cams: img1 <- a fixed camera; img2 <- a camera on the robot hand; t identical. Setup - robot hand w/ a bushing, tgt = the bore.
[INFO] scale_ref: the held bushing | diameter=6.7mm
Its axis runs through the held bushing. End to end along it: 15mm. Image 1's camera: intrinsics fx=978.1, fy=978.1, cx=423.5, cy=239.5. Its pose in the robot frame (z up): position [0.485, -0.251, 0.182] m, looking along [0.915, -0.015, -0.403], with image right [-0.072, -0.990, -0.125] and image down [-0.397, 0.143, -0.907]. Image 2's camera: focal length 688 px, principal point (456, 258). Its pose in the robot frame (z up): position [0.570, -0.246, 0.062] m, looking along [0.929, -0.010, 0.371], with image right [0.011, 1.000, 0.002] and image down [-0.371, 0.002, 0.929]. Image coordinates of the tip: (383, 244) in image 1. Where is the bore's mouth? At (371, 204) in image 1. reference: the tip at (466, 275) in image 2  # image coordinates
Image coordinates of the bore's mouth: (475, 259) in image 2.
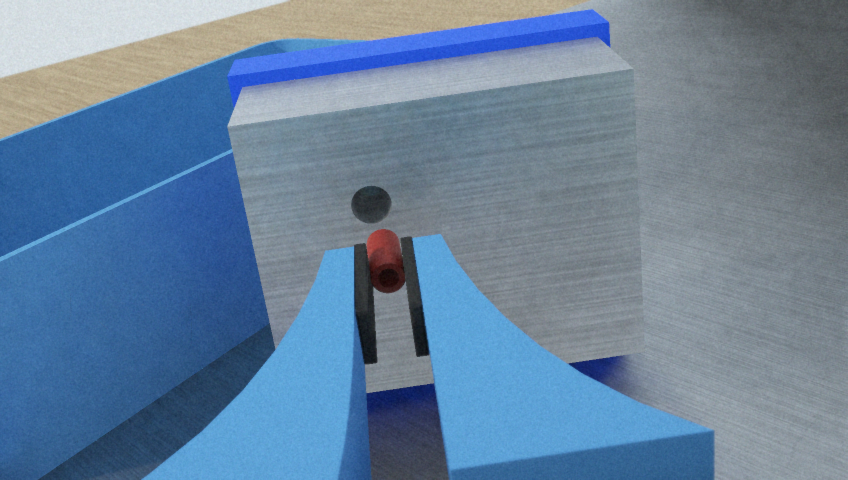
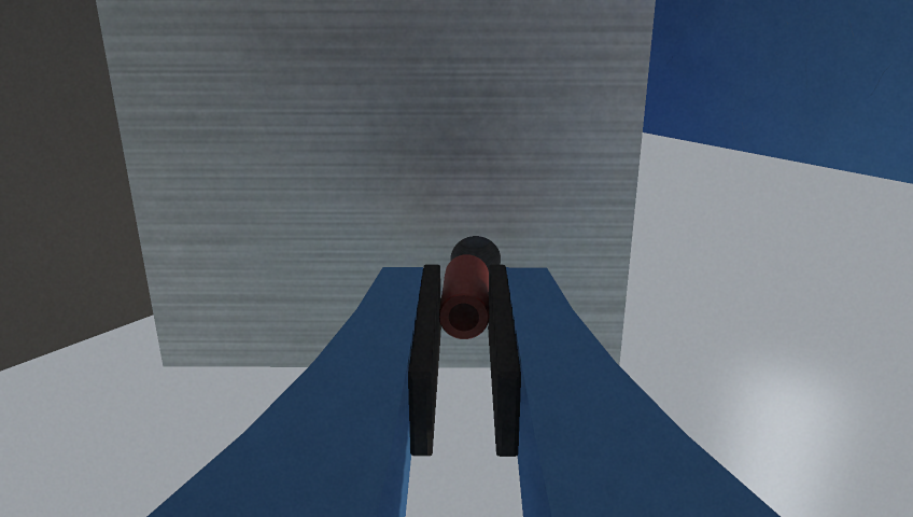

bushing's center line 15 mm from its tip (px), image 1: (388, 277)
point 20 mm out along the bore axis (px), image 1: (373, 242)
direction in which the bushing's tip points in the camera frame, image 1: [-0.10, -0.42, 0.90]
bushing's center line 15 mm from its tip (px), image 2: (463, 317)
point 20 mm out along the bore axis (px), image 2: (477, 310)
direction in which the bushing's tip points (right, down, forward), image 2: [0.04, -0.34, 0.94]
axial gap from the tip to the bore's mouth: 14.3 mm
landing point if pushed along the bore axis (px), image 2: (466, 242)
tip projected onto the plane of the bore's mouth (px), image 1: (380, 217)

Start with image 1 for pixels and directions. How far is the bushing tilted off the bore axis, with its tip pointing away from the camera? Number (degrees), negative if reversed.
-2

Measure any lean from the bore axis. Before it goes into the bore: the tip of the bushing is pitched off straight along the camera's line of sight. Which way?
Toward the lens

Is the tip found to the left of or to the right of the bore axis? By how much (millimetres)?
right, 1.8 mm

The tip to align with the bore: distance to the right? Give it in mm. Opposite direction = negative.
-1.8

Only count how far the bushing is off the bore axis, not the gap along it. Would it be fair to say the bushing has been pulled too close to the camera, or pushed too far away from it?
pushed

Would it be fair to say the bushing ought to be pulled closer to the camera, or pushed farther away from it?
pulled

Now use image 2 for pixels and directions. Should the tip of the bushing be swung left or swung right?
It should be swung left.
